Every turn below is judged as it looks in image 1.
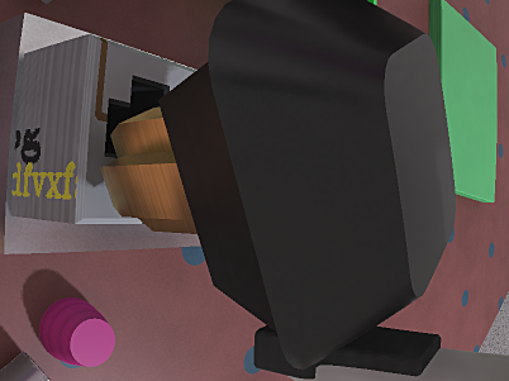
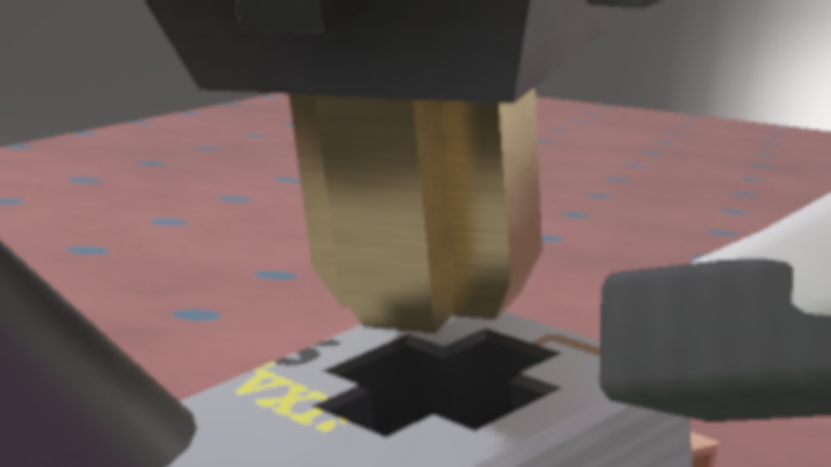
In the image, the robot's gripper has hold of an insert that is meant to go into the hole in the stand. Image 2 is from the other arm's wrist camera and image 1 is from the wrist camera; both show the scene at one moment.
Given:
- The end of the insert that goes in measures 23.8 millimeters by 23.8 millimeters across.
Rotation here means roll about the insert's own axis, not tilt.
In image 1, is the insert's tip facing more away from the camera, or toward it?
away

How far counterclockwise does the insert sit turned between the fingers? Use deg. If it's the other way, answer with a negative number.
+22

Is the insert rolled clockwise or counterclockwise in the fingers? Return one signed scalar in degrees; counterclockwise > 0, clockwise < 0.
+22
